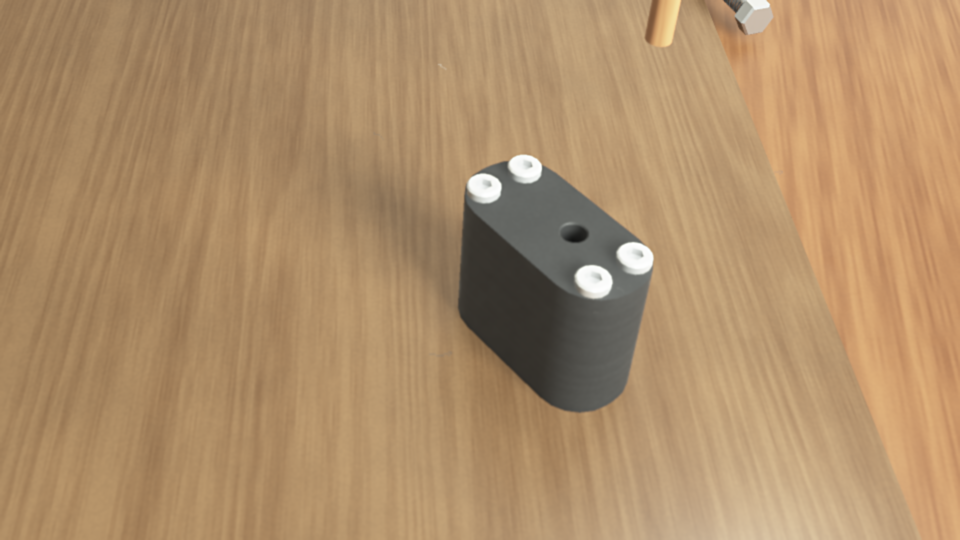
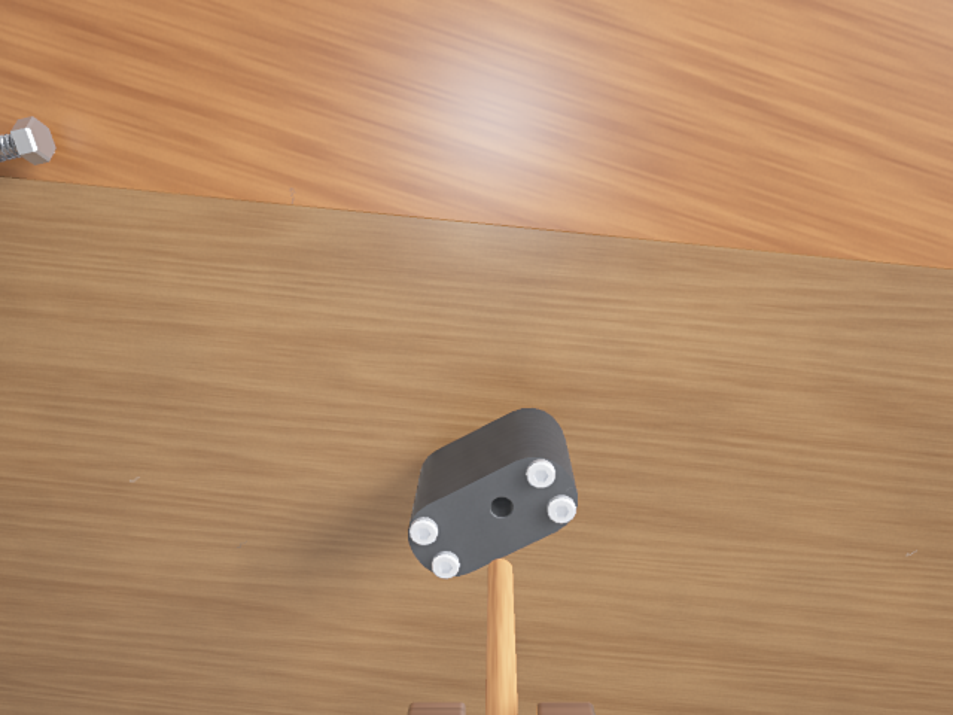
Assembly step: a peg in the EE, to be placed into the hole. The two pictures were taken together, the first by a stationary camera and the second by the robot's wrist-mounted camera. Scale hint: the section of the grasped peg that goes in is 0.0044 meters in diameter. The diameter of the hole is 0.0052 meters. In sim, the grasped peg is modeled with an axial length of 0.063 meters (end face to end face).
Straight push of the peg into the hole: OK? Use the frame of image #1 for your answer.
Not yet. Move the peg 9 mm left and 4 mm toward the camera. Then guide it straight in.
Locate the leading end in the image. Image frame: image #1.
(658,39)
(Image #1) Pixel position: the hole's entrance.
(573,232)
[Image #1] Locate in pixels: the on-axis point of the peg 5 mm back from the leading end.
(663,12)
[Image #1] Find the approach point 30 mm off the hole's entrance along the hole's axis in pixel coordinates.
(594,101)
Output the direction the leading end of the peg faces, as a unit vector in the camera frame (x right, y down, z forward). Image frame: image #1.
[-0.06, 0.71, 0.70]
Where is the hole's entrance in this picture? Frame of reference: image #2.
(501,507)
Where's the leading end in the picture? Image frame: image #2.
(500,569)
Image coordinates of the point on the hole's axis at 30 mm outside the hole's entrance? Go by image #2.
(503,580)
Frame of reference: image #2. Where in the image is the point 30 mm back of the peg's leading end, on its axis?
(501,683)
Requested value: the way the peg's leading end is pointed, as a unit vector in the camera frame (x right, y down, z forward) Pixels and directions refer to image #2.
[0.02, -0.28, 0.96]
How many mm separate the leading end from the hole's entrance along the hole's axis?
41 mm
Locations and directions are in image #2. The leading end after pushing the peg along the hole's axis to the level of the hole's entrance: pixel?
(498,470)
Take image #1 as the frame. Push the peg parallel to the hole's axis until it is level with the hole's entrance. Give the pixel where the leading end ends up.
(621,226)
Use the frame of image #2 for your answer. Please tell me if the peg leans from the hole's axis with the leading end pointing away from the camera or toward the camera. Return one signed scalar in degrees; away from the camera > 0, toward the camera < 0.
1
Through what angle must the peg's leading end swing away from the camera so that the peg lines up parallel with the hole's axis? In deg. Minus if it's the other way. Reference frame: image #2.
-1
